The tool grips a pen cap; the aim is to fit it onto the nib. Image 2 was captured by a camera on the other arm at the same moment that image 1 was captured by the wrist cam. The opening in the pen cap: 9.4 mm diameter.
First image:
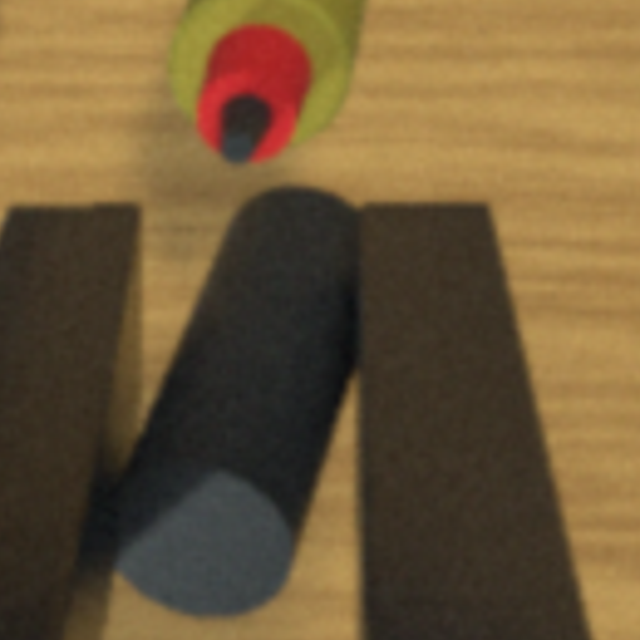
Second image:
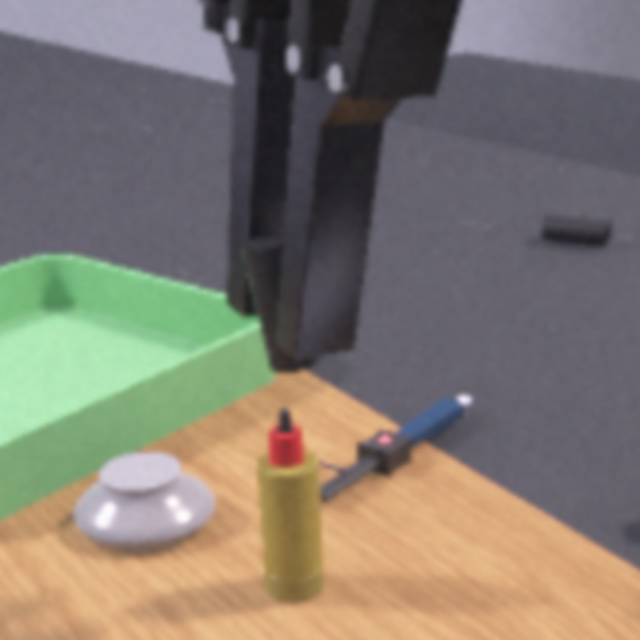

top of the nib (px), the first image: (237, 149)
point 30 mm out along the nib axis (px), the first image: (173, 375)
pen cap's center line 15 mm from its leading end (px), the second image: (281, 300)
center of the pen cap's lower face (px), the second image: (295, 364)
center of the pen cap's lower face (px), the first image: (306, 252)
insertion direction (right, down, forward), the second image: [0.03, 0.86, 0.51]

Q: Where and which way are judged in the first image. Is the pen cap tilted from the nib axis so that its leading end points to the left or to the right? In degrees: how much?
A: 5 degrees right

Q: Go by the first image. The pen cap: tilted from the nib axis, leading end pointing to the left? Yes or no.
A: no
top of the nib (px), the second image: (284, 410)
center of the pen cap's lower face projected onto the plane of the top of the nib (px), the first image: (326, 155)
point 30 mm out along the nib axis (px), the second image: (276, 287)
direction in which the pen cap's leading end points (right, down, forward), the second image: [0.19, 0.86, 0.47]
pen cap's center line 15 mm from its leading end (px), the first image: (253, 393)
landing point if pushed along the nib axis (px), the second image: (298, 420)

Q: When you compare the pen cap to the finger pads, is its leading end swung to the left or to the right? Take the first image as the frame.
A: right

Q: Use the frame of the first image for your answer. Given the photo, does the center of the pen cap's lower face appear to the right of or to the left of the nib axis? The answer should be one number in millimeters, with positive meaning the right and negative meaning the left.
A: 6.7

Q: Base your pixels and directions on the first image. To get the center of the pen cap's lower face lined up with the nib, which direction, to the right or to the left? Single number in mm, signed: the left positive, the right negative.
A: 6.7

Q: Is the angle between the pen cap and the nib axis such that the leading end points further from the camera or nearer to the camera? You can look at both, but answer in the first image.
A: nearer

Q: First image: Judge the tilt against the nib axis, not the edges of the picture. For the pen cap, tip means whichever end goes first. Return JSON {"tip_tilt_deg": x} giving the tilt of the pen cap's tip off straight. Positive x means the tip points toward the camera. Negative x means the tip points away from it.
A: {"tip_tilt_deg": 8}

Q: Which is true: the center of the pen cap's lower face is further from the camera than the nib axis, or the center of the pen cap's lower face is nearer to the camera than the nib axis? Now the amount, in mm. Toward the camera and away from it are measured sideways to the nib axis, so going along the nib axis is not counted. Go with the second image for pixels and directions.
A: 6.0 mm nearer

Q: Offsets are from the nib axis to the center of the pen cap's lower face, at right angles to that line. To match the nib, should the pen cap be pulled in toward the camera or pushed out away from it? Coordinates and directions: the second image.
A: Pushed out
